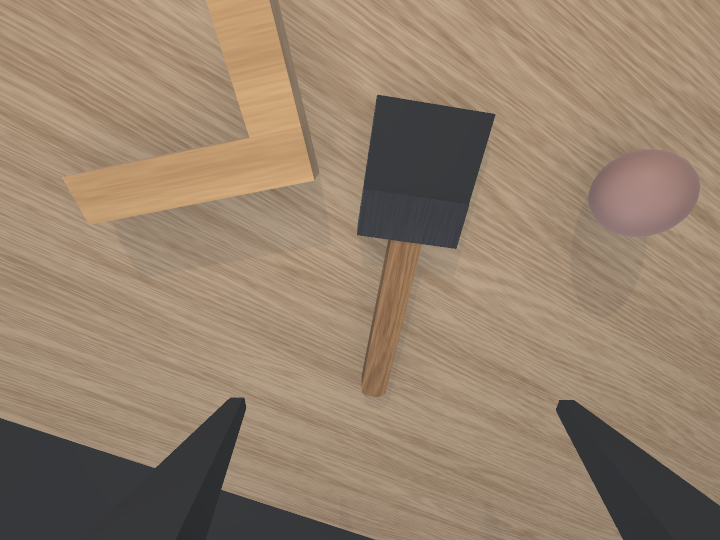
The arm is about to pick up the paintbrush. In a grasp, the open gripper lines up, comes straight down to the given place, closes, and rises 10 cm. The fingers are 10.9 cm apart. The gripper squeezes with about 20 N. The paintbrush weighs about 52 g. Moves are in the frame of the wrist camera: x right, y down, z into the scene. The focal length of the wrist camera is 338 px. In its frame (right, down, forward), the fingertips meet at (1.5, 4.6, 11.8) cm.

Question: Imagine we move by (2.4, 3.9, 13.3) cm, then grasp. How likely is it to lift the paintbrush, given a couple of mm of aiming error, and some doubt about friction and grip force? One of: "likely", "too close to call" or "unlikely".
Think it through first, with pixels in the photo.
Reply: Open fingertips: (337, 384) and (484, 386)
Their height above the table: 0.6 cm
Way in: clear.
The fingers overlap it by 0.6 cm from their tips.
Width at the pads: 1.7 cm
Once gripped, the pads press on it head-on.
Weight: about 52 g
Center of mass: (405, 239), 11.7 cm horizontally from the middle of where it's gripped
The pads can hold that.
Answer: likely

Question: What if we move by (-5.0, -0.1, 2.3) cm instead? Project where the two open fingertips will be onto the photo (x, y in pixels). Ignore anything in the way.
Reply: (144, 377) and (405, 379)

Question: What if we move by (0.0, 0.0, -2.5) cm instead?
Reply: (214, 437) and (610, 440)

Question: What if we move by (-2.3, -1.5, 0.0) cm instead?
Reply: (180, 359) and (492, 362)
